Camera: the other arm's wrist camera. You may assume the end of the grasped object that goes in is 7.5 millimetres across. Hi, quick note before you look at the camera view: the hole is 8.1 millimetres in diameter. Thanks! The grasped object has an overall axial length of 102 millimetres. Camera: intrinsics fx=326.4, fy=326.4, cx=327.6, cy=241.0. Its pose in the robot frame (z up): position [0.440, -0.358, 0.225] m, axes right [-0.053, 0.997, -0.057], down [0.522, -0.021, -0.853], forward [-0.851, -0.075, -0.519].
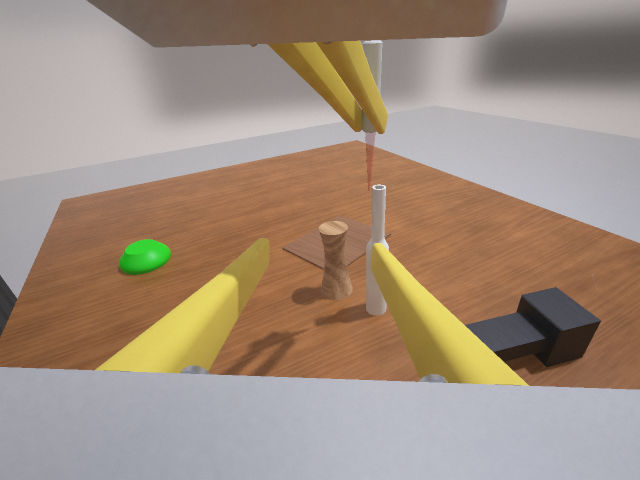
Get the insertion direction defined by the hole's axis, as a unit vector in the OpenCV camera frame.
[0.06, 0.85, 0.52]

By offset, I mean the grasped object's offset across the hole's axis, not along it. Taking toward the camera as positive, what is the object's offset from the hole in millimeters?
9.9 mm

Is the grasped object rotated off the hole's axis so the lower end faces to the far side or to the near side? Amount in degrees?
Far side, 2°

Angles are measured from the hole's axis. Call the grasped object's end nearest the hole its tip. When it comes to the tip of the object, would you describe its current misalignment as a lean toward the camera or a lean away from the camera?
Away

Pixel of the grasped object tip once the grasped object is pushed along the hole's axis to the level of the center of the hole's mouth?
(368, 191)

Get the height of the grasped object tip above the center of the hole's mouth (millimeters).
1.6 mm

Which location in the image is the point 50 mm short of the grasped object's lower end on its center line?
(370, 125)

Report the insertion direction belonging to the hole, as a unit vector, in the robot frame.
[0.00, 0.00, -1.00]

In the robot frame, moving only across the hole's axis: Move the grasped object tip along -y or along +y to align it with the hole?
+y

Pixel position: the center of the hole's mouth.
(379, 187)

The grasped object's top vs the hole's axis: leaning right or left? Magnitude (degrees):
Right, 1°

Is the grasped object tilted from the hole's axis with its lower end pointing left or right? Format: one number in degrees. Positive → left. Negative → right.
1

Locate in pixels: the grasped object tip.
(369, 190)

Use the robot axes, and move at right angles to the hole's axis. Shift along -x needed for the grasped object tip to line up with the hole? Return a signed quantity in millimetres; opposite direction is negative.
9.3

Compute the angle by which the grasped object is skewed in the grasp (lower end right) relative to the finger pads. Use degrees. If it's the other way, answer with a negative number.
0
